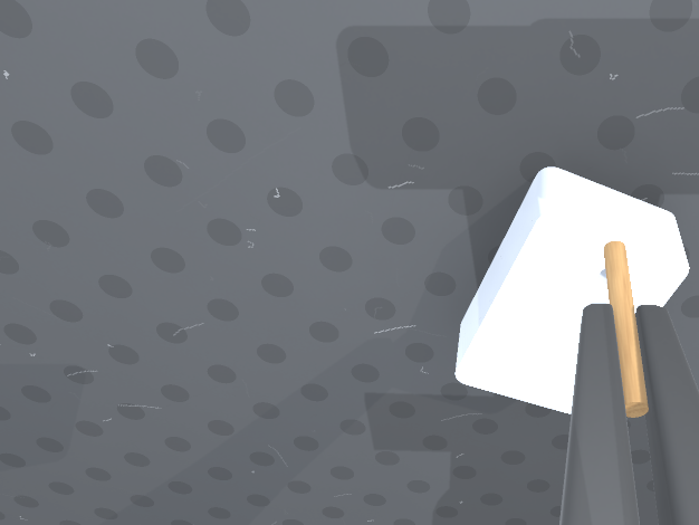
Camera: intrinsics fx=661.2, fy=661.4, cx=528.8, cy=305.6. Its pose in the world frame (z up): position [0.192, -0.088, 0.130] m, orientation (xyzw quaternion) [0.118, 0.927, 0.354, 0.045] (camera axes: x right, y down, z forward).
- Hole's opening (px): [611, 276]
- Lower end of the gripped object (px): [614, 248]
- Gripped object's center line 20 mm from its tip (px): [623, 323]
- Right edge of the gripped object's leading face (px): [625, 247]
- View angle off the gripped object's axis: 42.9°
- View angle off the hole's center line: 39.9°
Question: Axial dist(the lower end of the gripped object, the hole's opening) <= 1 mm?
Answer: No
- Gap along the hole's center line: 4.2 mm
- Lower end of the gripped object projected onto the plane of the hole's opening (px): [612, 236]
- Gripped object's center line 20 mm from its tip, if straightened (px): [625, 315]
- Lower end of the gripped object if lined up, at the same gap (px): [613, 289]
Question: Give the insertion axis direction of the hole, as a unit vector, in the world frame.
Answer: [0.00, 0.00, -1.00]
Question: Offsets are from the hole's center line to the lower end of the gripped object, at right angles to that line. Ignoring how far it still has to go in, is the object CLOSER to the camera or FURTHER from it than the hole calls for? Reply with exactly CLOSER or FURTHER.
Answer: CLOSER
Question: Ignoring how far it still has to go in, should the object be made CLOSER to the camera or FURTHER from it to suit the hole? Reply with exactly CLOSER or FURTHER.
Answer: FURTHER
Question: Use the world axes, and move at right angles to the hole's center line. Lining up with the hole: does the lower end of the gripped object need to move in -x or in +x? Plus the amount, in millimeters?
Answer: 2.0 mm +x
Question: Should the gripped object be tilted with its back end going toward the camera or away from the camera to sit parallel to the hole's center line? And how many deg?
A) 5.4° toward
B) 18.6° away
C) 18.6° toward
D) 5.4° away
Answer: A
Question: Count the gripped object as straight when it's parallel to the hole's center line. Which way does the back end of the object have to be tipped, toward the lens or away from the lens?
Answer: Toward the lens
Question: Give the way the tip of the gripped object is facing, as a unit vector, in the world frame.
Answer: [-0.03, -0.09, -1.00]
